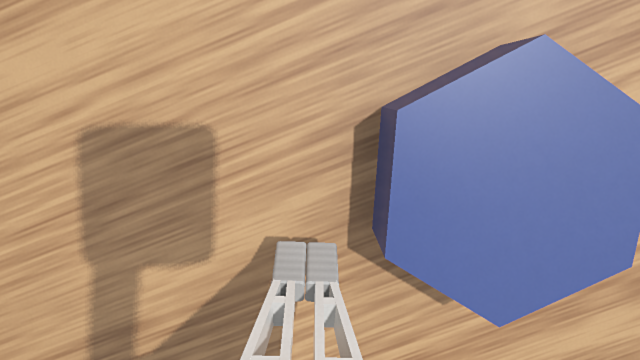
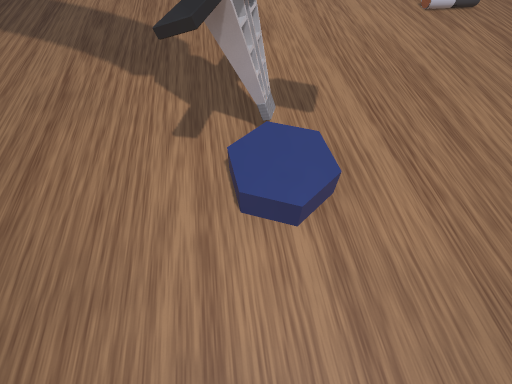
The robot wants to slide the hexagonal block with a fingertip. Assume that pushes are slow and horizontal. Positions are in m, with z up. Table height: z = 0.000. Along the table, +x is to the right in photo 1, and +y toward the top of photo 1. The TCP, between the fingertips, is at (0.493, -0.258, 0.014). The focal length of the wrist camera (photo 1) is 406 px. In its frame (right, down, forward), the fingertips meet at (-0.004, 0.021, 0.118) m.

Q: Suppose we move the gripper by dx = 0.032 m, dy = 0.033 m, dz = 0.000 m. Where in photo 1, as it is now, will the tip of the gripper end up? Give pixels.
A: (422, 136)

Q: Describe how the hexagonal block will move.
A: It slides, and turns clockwise by about 15° (seen from above).
